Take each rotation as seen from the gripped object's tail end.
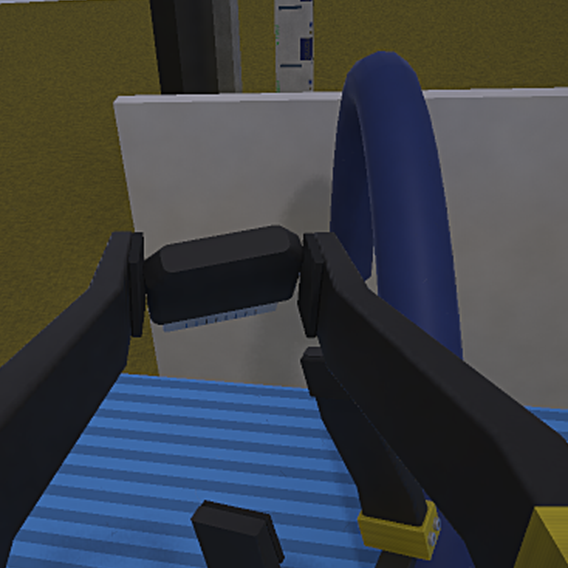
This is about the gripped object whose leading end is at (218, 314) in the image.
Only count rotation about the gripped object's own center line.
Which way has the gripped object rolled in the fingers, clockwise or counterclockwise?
Counterclockwise
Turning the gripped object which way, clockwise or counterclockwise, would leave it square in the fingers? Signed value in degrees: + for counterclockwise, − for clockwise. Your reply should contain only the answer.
-12
